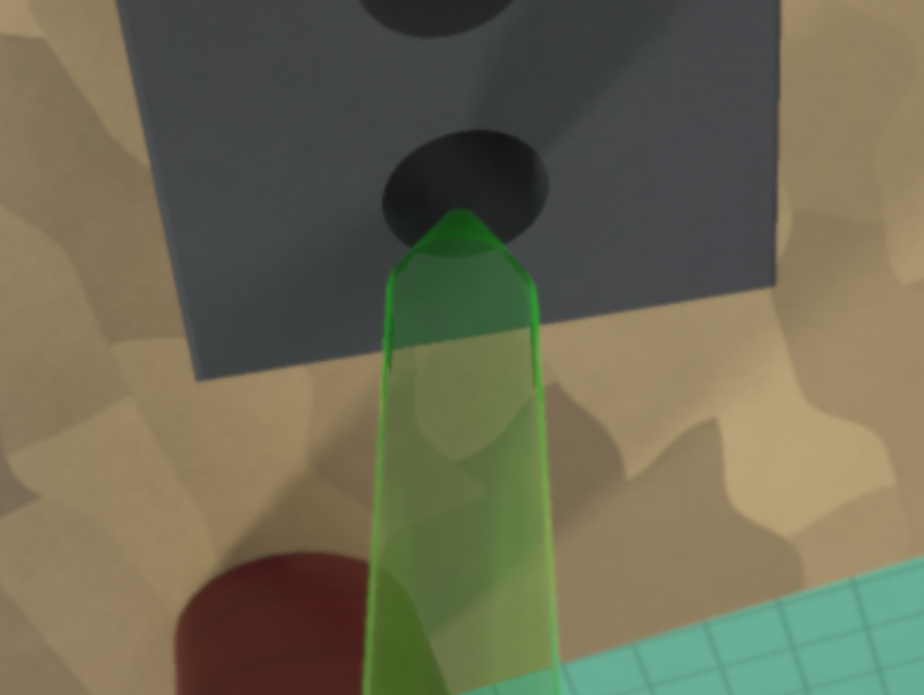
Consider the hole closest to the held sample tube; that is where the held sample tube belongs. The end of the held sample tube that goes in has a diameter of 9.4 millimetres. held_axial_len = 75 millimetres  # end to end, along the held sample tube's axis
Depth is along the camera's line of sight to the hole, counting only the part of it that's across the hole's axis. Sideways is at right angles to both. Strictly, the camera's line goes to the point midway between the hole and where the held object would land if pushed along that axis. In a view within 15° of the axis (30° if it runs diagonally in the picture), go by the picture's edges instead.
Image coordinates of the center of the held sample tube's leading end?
(461, 223)
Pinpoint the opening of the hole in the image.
(465, 195)
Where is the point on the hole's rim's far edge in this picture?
(487, 252)
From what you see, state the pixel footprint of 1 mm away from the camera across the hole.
10.9
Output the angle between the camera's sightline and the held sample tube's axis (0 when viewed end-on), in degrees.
35
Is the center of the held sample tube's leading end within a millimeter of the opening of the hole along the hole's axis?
Yes
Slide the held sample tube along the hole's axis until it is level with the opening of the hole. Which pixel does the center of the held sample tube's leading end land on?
(459, 218)
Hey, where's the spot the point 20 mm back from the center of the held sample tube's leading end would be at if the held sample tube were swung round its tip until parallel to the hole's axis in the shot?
(547, 445)
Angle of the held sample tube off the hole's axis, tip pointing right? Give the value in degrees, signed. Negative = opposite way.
12
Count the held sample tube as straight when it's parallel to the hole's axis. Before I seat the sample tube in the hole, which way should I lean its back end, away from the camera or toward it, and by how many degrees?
Away from the camera, by 11 degrees.
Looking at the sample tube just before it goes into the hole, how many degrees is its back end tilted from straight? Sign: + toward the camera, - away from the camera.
+11°
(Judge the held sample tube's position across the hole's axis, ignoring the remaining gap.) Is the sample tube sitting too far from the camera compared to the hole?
Yes
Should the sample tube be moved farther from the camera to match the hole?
No
